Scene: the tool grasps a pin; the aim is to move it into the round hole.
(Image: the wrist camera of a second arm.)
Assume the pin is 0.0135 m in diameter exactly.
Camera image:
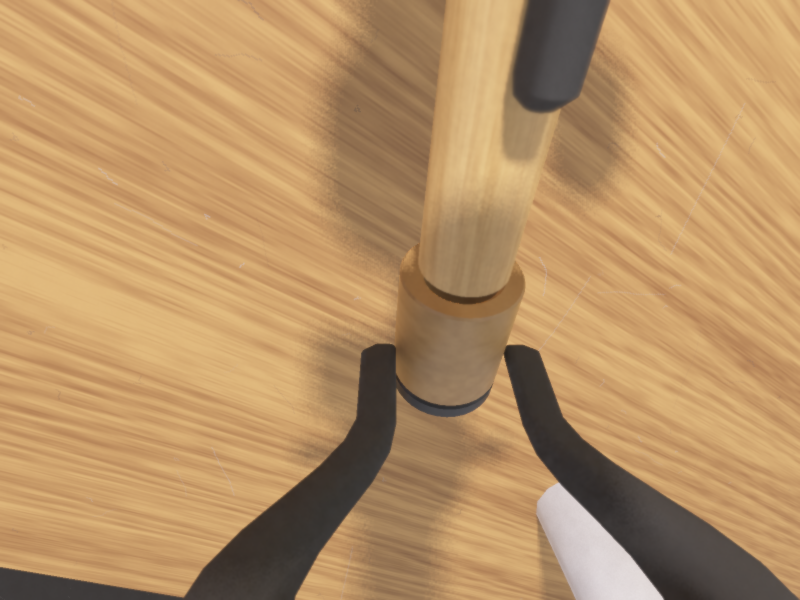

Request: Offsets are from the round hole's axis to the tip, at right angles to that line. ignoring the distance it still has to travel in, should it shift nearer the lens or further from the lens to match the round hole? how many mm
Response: further from the lens, 9.7 mm

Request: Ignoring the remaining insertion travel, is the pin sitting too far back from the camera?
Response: No.

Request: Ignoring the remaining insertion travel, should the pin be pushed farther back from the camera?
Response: Yes.
